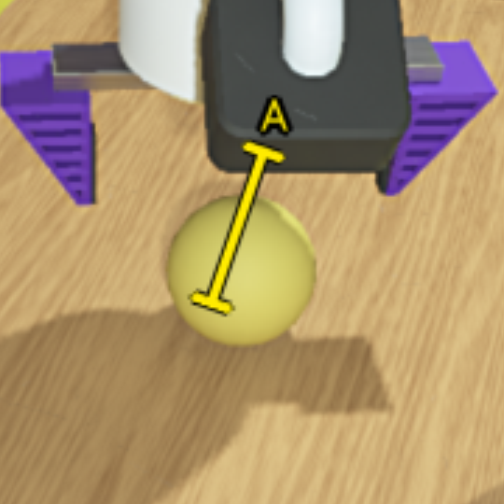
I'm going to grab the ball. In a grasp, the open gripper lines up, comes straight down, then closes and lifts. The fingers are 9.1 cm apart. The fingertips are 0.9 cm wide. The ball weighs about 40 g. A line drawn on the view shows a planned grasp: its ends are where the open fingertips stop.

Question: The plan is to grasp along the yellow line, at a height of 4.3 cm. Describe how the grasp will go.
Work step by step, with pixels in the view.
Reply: Open fingertips: [211, 302] and [263, 151]
Way in: clear.
The fingers overlap it by 0.7 cm from their tips.
They meet a corner or a slope.
That's too steep for friction to hold.
Answer: It slips out of the fingers as they lift.
